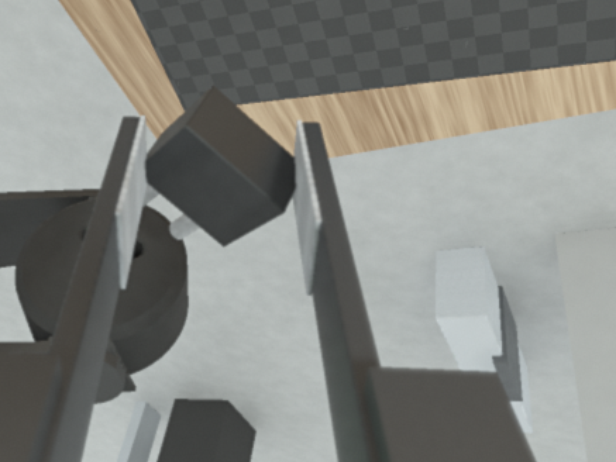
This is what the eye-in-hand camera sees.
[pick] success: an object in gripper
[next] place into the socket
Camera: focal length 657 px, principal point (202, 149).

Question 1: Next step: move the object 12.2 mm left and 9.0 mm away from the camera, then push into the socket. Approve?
Not yet. Tilt the object's rear end 28.3° left and 19.9° away from the camera, pivoting on its tip. Then make that move, and push it straight in.

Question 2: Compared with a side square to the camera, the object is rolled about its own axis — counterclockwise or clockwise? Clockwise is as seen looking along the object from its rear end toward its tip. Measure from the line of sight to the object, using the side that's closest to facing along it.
counterclockwise

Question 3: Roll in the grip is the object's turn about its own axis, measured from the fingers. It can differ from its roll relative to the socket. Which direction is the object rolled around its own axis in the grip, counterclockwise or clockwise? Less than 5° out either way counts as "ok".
clockwise
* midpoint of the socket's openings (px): (111, 239)
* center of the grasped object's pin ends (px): (159, 213)
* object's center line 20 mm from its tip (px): (204, 180)
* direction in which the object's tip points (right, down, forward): [-0.52, 0.42, 0.74]
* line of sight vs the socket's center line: 37.0°
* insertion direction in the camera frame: [0.00, 0.70, 0.72]
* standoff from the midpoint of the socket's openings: 19.7 mm
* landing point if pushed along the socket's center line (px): (162, 262)
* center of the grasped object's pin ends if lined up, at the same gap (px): (104, 190)
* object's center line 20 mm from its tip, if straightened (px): (154, 153)
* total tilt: 34.2°
